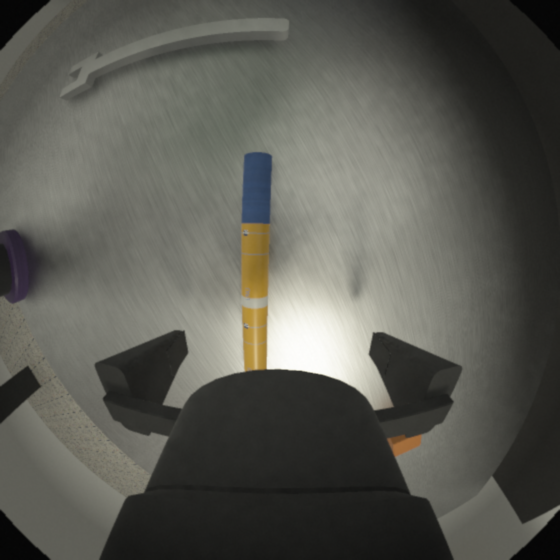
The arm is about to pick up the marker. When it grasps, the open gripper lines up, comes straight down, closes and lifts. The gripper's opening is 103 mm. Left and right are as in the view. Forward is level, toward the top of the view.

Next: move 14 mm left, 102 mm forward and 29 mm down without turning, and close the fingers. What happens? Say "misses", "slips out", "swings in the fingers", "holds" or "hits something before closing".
holds
